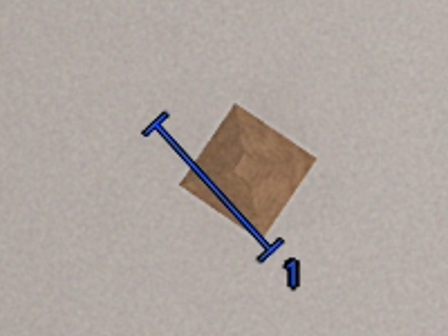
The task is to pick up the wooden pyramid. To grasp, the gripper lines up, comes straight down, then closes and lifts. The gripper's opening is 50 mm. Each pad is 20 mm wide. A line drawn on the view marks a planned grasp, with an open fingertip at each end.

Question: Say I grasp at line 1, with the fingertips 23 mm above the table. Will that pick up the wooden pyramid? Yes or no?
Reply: No
